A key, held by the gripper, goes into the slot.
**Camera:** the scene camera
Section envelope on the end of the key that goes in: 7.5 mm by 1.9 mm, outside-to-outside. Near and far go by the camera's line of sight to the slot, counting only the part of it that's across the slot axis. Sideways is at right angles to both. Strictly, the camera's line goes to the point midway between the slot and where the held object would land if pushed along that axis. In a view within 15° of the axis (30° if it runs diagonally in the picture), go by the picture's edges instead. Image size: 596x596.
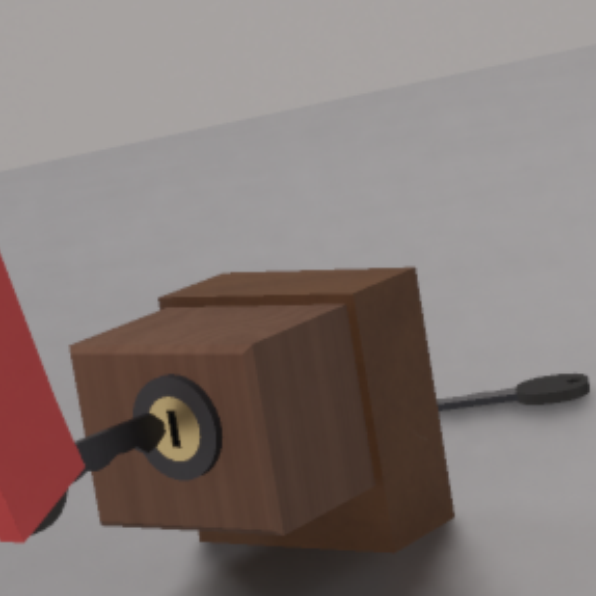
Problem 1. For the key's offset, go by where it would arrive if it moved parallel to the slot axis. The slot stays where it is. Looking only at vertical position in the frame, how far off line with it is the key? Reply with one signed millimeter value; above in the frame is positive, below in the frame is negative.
+1.3 mm

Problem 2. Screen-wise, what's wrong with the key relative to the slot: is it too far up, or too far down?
It's too far up on the screen.
